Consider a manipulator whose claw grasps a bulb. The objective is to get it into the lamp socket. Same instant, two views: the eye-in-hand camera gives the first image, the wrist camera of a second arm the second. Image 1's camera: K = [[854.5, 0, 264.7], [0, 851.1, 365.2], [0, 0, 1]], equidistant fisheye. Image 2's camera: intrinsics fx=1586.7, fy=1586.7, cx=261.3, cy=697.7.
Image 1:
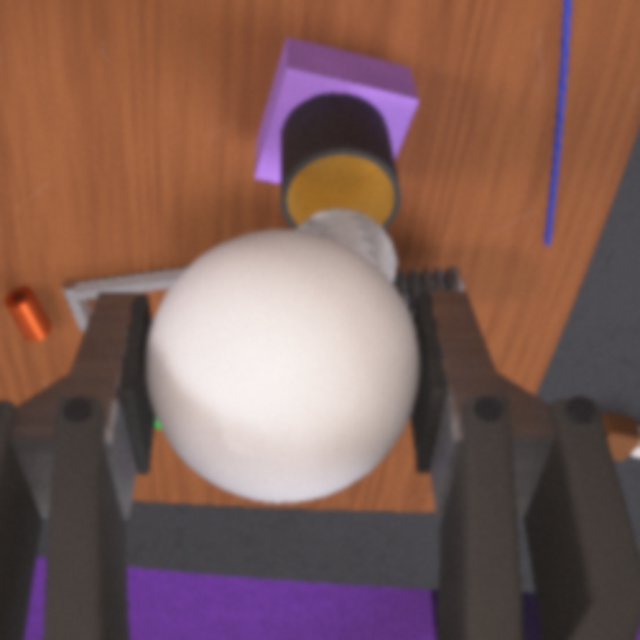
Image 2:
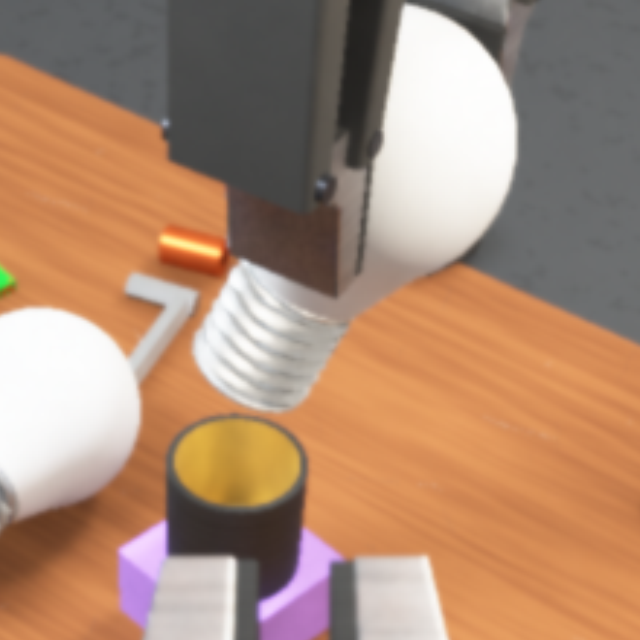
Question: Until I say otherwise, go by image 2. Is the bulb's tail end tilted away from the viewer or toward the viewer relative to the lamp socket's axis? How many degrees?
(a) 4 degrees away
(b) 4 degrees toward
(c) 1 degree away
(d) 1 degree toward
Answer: a
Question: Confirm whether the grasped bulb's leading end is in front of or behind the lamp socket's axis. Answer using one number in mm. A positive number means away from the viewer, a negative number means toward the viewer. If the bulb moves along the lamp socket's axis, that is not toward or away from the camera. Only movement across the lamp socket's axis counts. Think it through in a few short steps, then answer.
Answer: Image 2: leading end at x=247, y=372, lamp socket at x=237, y=461
Image 1: leading end at x=342, y=258, lamp socket at x=340, y=199
Let g be the gap along the axis, d the offset away from image 2's camera, and s the offset to the right in image 2
s ≈ 1.3 mm
In image 2 it looks 18.2 mm out along the axis: 0.73 g + 0.69 d = 18.2
In image 1 it looks -0.8 mm across the axis (right is positive): -0.92 d - 0.4 s = -0.8
Solving: g = 24.6 mm, d = 0.3 mm
Answer: 0.3
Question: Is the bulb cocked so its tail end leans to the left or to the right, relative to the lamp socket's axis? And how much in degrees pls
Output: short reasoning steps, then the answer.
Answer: Leading end at x=247, y=372
50 mm back along its center line: x=366, y=172
If it were straight, that would be at x=258, y=155
The difference has a component of 110.0 px to the right
At about 5.49 px/mm, that's 110.0 / 5.49 = 20.0 mm
Its tail end leans asin(20.0 / 50) = 24° that way, so its leading end points to the left
Answer: right, 24 degrees
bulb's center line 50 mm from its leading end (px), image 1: x=290, y=351
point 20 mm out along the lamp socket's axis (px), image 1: x=345, y=248
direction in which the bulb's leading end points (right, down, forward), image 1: [0.27, -0.45, 0.85]
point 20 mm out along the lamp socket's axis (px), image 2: x=240, y=390
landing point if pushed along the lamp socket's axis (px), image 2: x=243, y=461
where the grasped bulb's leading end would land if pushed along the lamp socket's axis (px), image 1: x=337, y=196
